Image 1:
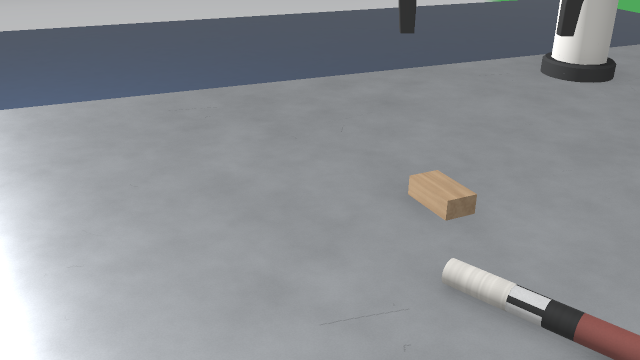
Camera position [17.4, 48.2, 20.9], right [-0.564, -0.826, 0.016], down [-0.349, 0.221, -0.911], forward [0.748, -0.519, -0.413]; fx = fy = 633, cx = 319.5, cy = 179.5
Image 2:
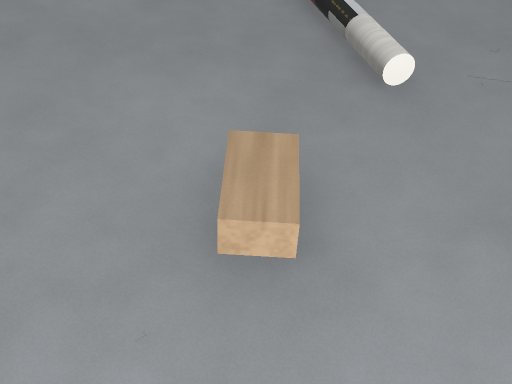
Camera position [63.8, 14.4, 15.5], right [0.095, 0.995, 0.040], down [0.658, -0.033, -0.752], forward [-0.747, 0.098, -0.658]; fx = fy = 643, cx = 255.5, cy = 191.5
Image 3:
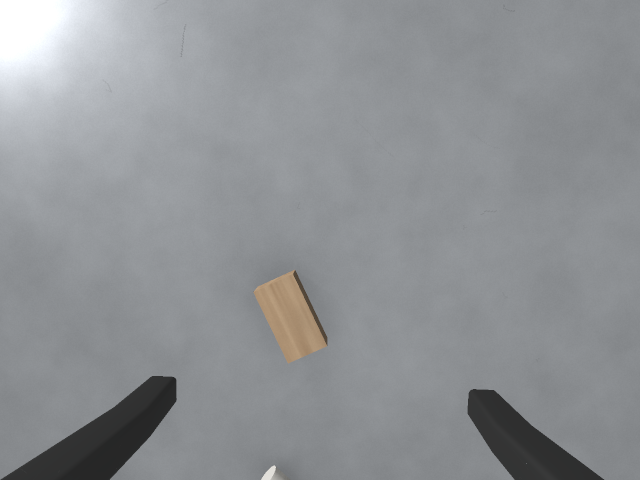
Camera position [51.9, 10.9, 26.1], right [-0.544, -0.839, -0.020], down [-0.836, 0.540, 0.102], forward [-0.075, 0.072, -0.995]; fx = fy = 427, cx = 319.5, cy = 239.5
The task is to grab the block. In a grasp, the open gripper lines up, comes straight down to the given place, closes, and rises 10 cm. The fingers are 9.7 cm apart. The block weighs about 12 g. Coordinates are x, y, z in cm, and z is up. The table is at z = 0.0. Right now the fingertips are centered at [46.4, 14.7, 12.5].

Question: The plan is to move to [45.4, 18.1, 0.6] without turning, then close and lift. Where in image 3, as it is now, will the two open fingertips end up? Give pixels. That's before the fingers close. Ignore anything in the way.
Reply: [209, 345] and [366, 351]

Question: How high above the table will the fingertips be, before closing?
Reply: 0.6 cm

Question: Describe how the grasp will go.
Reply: It slips out as the fingers close.

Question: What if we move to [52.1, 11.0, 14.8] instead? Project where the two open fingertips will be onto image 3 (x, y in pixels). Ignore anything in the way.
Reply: [139, 185] and [506, 197]

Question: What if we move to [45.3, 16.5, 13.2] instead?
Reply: [143, 458] and [444, 472]

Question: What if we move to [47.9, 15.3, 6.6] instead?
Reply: [193, 314] and [400, 322]

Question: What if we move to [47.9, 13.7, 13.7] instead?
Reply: [161, 352] and [483, 365]

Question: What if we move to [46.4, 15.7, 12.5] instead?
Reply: [154, 407] and [444, 419]

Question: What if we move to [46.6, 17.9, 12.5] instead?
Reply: [98, 435] and [383, 448]

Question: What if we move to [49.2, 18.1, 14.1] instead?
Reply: [12, 396] and [336, 410]
